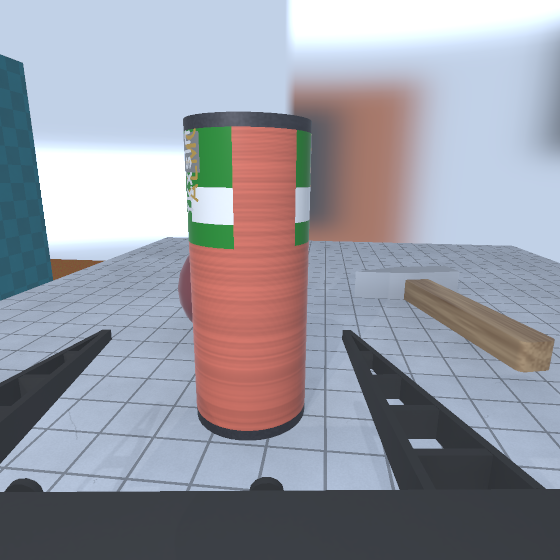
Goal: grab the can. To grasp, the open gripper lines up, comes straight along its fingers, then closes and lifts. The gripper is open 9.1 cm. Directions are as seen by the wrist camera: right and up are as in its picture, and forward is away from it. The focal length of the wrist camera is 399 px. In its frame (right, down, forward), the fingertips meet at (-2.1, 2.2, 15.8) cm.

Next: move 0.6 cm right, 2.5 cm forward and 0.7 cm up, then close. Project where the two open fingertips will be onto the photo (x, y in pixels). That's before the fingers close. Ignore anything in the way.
(147, 312) and (346, 312)

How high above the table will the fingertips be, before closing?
5.2 cm

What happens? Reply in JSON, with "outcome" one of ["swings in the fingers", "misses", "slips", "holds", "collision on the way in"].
{"outcome": "holds"}

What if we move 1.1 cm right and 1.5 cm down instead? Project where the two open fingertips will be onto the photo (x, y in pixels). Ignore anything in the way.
(138, 373) and (369, 372)

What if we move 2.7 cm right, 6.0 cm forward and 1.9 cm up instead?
(206, 283) and (373, 284)

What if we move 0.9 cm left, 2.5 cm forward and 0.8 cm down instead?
(115, 344) and (315, 344)

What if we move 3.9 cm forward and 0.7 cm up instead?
(145, 309) and (329, 309)

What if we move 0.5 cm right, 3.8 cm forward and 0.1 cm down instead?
(155, 325) and (341, 325)

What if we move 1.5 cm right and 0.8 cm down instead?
(150, 354) and (380, 354)

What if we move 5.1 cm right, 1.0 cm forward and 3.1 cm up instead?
(244, 256) and (460, 257)
